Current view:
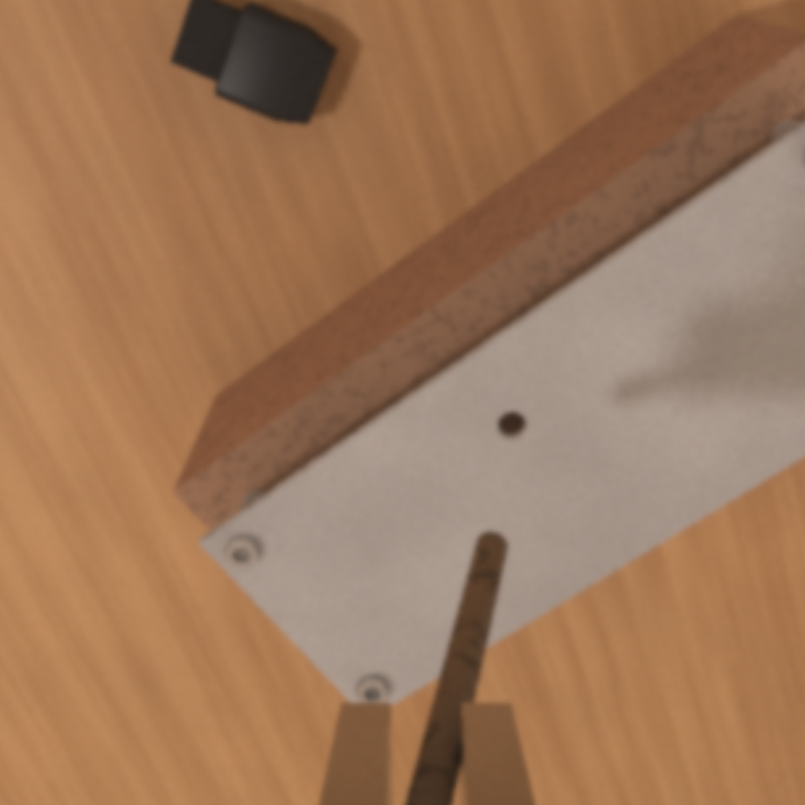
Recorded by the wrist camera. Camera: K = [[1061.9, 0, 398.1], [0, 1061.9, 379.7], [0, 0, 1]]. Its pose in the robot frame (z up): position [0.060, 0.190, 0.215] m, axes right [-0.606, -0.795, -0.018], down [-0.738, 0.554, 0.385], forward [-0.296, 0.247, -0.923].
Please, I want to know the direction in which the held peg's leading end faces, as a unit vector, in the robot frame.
[-0.12, -0.15, -0.98]

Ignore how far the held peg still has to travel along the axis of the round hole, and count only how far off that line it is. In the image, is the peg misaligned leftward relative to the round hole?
Yes

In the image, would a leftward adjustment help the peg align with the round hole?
No

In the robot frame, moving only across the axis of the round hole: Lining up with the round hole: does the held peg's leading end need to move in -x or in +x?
-x

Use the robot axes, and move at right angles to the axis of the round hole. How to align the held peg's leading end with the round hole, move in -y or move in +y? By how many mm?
-y, 4.5 mm

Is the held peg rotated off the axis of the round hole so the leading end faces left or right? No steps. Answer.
right

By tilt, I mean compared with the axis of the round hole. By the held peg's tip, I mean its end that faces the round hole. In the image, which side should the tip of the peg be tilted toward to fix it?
Left

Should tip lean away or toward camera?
toward

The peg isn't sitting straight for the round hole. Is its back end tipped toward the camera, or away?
Toward

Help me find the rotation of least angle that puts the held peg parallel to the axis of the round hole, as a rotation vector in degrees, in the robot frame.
[8, -7, 0]

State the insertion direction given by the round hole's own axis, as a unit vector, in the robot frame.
[0.00, 0.00, -1.00]

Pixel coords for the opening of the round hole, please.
(512, 425)

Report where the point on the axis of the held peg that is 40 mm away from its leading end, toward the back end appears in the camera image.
(439, 762)

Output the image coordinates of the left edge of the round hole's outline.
(498, 427)

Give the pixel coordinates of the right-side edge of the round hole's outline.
(526, 423)

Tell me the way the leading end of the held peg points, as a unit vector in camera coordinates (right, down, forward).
[0.21, -0.37, 0.90]

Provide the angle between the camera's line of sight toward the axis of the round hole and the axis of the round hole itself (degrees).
25.5°

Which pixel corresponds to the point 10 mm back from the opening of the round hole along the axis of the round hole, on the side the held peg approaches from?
(517, 453)

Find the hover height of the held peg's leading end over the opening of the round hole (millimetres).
36.0 mm

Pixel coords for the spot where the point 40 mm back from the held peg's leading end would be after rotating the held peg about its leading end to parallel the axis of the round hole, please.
(519, 770)
